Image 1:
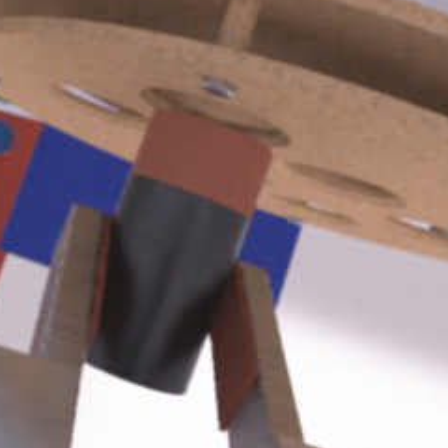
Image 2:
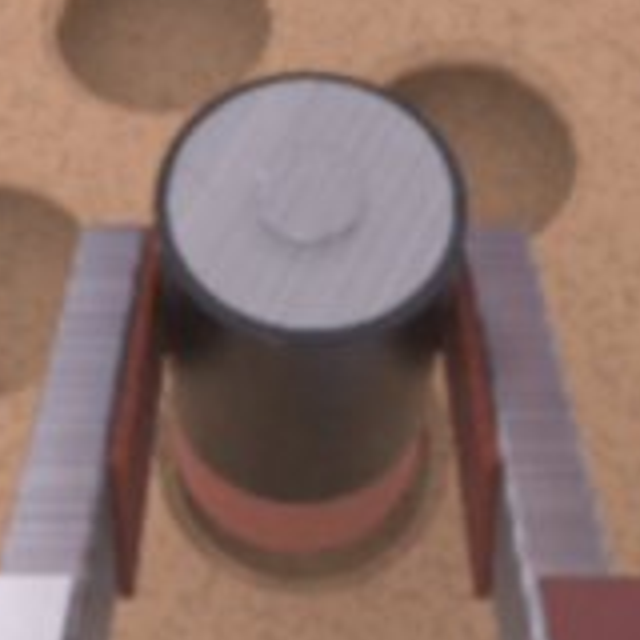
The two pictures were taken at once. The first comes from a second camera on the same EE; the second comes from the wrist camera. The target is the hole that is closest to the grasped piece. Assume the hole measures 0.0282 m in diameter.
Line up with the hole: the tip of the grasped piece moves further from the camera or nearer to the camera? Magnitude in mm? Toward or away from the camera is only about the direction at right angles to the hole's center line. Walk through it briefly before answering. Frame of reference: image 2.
Image 2: tip at (295, 431), hole at (303, 444)
Image 1: tip at (213, 132), hole at (214, 119)
Let g be the gap along the axis, d the offset away from image 2's camera, and s the offset to the right in image 2
s ≈ -0.8 mm
In image 2 it looks 1.3 mm out along the axis: 0.35 g + 0.94 d + 0.01 s = 1.3
In image 1 it looks 2.6 mm out along the axis: 0.98 g + 0.2 d - 0.04 s = 2.6
Solving: g = 2.5 mm, d = 0.4 mm
=> 0.4 mm nearer
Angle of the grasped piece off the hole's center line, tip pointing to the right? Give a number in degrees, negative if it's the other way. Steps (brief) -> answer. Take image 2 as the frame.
Tip at (295, 431)
50 mm back along its center line: (310, 198)
If it were straight, that would be at (293, 208)
The difference has a component of 17.7 px to the right
At about 12.2 px/mm, that's 17.7 / 12.2 = 1.5 mm
Its rear end leans asin(1.5 / 50) = 2° that way, so its tip points to the left
=> -2
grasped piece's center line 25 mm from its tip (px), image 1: (170, 248)
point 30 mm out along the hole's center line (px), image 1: (166, 260)
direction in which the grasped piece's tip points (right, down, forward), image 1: [0.36, -0.93, 0.13]
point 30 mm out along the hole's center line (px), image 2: (303, 329)
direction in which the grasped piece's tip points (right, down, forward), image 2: [-0.03, 0.59, 0.81]
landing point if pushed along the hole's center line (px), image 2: (296, 440)
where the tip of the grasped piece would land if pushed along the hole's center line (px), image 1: (217, 120)
